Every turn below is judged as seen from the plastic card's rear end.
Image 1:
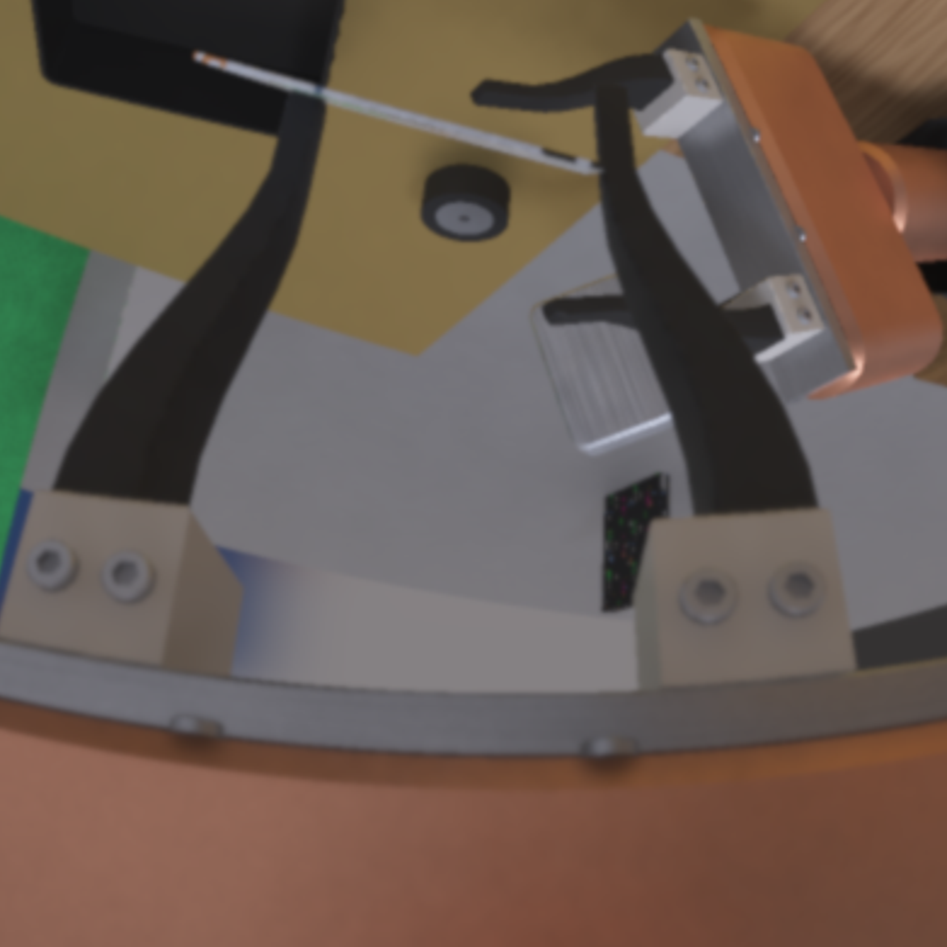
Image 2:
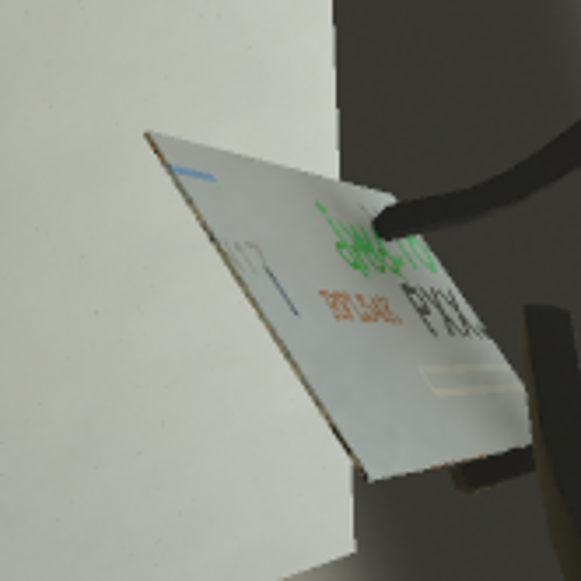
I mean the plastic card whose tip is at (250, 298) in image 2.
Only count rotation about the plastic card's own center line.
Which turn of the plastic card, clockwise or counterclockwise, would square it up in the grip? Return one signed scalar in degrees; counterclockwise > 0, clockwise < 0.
16
